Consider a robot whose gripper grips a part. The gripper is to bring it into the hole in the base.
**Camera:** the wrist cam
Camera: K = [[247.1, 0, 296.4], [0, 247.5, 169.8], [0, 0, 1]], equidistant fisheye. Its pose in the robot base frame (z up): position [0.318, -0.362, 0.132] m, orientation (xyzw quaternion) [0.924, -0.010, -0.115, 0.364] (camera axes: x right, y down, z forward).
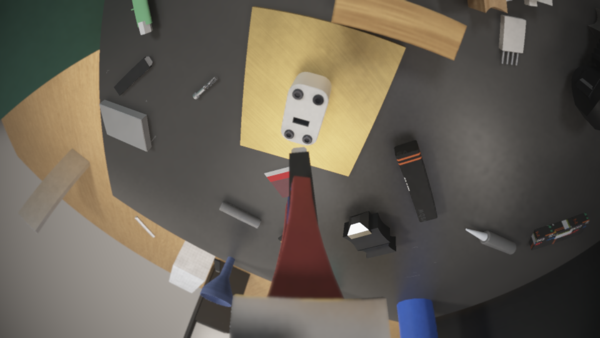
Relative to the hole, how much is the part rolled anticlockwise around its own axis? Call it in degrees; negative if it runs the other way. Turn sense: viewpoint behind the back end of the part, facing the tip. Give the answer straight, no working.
+17

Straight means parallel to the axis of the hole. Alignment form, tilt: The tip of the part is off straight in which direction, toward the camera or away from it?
The tip is off straight by 8° away from the camera.

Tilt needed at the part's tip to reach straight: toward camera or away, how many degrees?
Toward, 8°

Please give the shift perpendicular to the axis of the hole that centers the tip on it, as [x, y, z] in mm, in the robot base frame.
[-3.1, 1.5, 0.0]

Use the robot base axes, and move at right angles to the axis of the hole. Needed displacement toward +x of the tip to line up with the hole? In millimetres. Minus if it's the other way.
-3.1

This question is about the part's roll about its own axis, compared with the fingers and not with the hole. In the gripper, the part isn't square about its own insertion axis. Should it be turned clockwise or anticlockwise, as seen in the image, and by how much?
clockwise, 16°

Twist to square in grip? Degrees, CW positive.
+16°

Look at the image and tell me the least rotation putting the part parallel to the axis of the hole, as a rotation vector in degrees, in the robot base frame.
[3, -14, 0]

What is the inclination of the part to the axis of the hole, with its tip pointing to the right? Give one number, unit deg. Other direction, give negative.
-12

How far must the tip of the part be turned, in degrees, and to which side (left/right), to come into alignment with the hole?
12 degrees, right

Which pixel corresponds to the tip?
(298, 148)

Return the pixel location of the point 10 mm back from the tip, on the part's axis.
(299, 161)

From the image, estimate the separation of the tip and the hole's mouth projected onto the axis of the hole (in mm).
21.3 mm

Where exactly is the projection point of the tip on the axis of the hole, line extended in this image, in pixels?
(292, 145)

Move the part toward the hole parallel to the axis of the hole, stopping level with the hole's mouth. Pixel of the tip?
(306, 124)

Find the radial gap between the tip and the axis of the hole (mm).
3.4 mm

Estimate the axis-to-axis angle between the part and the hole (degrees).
14°
